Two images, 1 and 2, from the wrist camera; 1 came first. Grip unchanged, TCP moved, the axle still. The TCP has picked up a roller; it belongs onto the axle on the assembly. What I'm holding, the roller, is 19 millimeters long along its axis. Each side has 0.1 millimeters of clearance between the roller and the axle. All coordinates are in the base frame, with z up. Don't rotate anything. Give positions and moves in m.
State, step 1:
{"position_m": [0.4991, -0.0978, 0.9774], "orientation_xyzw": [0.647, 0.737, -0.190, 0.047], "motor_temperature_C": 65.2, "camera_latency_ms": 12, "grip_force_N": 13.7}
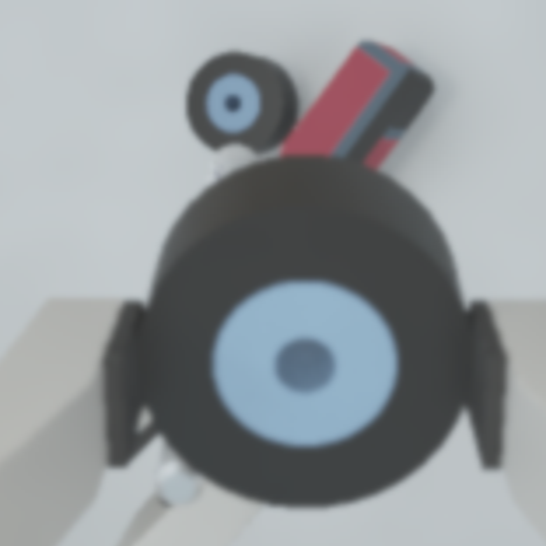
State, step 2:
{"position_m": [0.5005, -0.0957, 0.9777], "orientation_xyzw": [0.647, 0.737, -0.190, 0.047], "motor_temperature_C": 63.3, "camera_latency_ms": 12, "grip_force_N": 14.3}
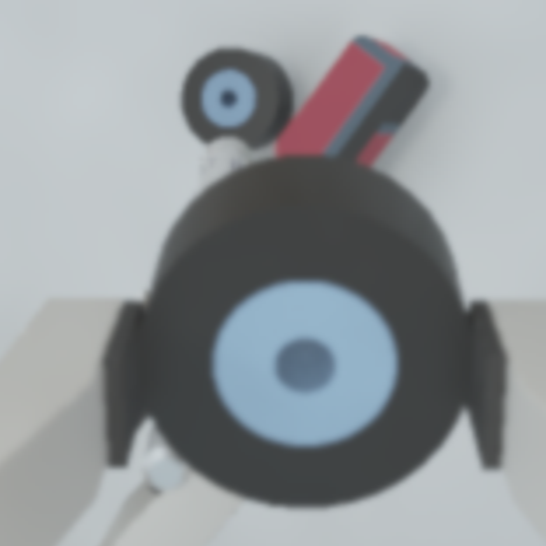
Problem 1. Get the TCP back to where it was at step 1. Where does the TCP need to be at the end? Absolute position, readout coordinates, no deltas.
[0.4991, -0.0978, 0.9774]

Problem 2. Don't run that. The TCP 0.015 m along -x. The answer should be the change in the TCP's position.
[-0.0150, 0.0000, 0.0000]
